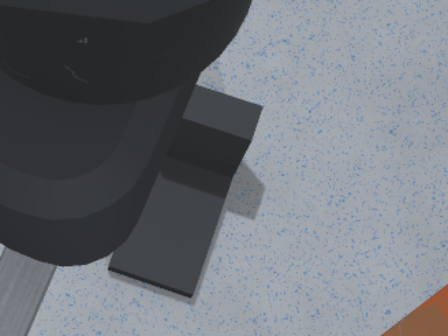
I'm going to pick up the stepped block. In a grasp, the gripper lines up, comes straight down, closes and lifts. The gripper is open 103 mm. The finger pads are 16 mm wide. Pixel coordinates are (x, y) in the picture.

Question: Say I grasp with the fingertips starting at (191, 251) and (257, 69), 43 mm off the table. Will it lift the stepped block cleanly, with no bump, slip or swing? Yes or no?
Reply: Yes
